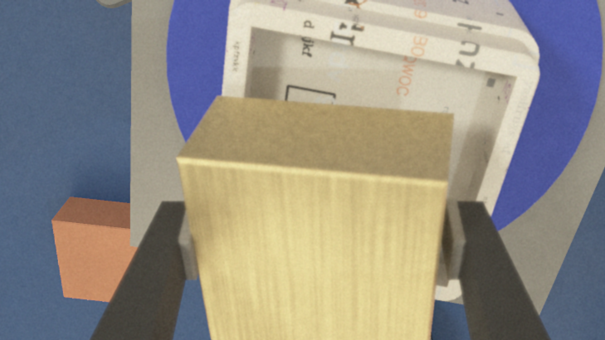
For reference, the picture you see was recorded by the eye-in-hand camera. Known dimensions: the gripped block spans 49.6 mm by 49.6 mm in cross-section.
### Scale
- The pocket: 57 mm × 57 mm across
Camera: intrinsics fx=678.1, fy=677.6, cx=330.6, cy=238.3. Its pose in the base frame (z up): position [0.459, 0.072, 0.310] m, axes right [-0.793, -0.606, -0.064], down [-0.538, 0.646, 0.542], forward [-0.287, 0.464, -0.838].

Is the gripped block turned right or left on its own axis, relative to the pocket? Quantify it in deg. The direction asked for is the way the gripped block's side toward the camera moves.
10° left

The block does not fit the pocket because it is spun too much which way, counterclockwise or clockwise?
counterclockwise

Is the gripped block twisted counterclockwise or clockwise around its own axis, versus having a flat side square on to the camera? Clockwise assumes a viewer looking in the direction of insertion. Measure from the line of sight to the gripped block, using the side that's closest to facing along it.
Counterclockwise

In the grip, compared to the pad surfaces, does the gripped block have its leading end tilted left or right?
Right

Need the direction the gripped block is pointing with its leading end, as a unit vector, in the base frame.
[-0.03, -0.17, -0.99]

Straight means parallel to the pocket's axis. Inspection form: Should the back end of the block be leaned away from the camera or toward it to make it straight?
The back end should be leaned 7° toward the camera.

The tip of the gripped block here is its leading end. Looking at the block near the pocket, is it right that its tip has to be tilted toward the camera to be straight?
No

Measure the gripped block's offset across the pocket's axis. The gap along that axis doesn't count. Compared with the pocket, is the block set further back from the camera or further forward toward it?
Further back

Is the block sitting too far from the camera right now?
Yes

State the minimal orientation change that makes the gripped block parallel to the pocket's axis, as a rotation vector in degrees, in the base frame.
[10, -1, 0]

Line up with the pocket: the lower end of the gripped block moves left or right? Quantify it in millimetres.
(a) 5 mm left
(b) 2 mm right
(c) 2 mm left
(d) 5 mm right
d

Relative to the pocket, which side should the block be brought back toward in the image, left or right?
Right

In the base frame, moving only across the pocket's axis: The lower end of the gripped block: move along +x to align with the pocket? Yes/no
No

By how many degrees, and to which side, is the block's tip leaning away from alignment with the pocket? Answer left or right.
6 degrees, right

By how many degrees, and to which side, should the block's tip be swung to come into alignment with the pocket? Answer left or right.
6 degrees, left
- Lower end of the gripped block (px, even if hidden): (334, 199)
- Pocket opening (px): (359, 170)
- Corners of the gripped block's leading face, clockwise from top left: (221, 97), (451, 114), (432, 287), (243, 266)
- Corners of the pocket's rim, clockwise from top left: (251, 26), (517, 76), (447, 287), (227, 248)
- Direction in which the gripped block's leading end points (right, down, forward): [0.18, -0.63, 0.76]
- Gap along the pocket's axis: 6 mm
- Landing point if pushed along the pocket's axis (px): (336, 187)
